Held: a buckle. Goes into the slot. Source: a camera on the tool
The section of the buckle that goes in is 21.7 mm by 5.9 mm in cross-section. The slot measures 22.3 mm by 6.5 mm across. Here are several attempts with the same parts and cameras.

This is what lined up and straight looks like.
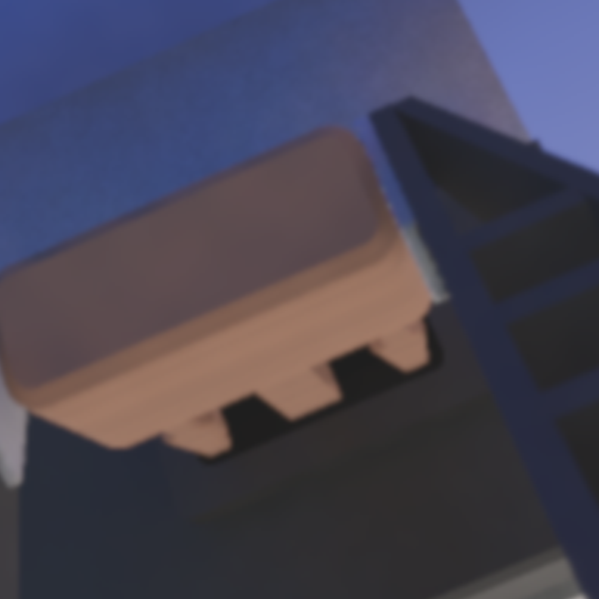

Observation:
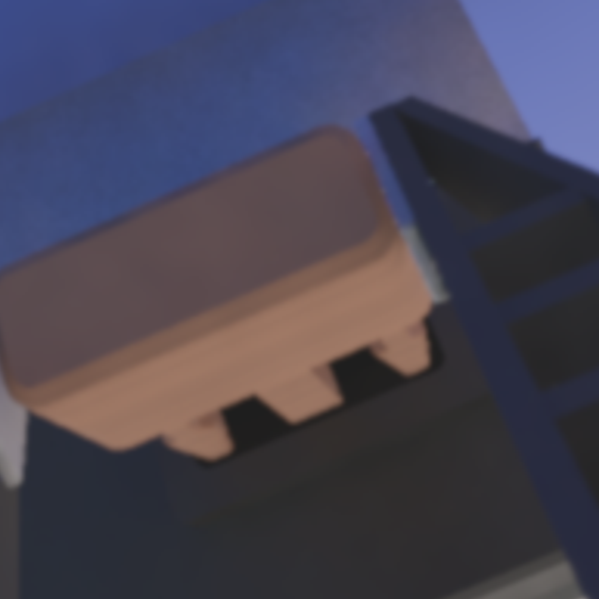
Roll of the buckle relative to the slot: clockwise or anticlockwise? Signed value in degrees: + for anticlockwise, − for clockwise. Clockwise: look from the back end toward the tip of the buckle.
0.0

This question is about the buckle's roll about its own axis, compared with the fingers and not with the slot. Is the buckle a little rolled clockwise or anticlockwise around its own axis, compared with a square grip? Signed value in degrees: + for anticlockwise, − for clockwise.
0.0

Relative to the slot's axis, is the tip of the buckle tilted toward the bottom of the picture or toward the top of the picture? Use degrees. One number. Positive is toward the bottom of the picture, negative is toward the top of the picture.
0.6

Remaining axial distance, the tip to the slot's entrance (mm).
Can't tell exactly when looking along the axis: about 0 to 7 mm. A side view would help.

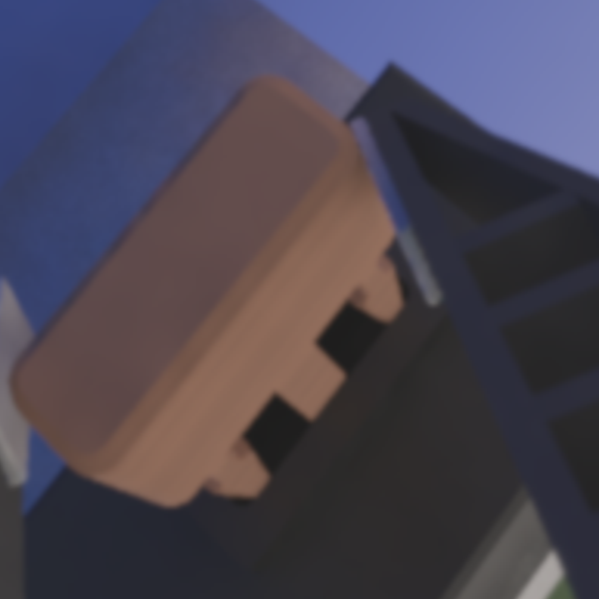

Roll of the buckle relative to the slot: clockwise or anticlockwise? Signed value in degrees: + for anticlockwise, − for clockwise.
0.0

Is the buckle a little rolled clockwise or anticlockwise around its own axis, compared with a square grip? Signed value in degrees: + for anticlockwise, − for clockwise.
27.7

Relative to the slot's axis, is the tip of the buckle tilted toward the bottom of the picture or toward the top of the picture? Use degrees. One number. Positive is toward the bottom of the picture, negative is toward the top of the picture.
0.1

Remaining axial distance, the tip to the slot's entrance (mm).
Can't tell exactly when looking along the axis: about 0 to 6 mm. A side view would help.

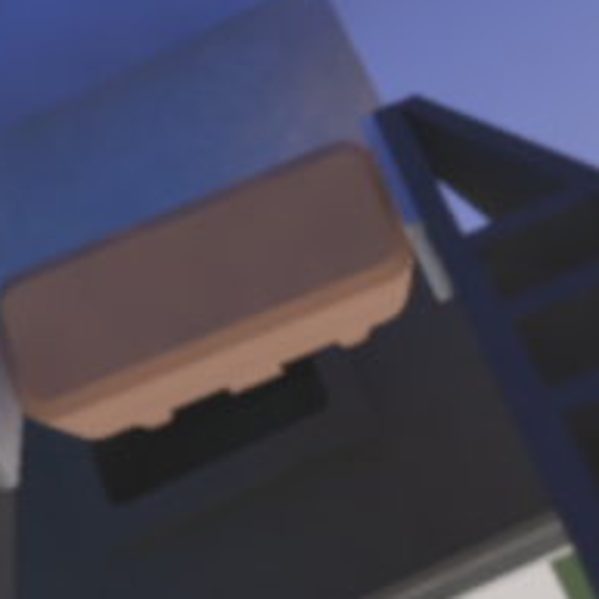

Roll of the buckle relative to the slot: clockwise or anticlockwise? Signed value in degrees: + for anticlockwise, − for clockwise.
-2.0

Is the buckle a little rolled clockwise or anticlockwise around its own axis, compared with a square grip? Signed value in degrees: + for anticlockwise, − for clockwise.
-0.2

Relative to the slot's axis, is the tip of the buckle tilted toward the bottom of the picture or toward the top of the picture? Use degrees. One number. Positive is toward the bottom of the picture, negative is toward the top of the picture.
-1.4

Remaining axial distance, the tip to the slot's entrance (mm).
Can't tell exactly when looking along the axis: about 5 to 21 mm. A side view would help.

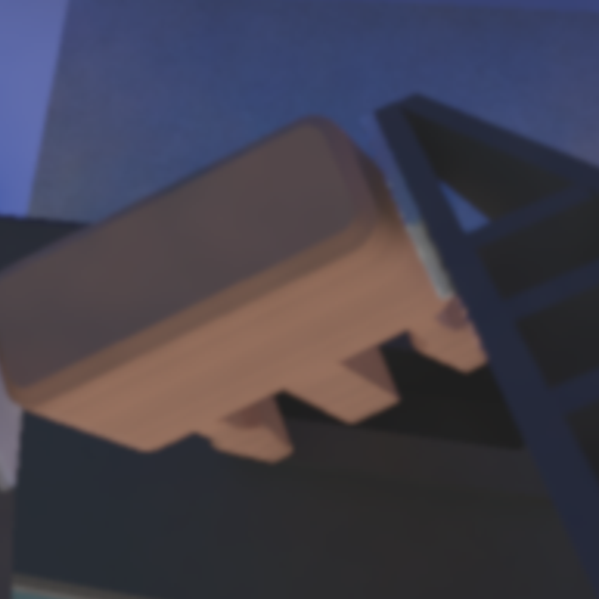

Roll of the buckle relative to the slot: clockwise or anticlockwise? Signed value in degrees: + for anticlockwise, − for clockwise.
28.8

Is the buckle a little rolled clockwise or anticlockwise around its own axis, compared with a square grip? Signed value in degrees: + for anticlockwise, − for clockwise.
-0.1

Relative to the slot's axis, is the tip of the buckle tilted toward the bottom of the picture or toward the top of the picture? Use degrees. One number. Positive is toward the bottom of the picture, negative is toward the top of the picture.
-0.2

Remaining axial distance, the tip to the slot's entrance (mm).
Can't tell exactly when looking along the axis: about 0 to 8 mm. A side view would help.
